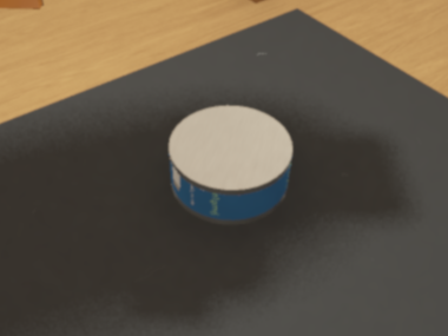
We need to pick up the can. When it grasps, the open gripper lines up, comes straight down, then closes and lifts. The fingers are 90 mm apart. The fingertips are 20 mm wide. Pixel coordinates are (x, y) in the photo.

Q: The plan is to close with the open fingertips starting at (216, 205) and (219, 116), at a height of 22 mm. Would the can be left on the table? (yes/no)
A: no
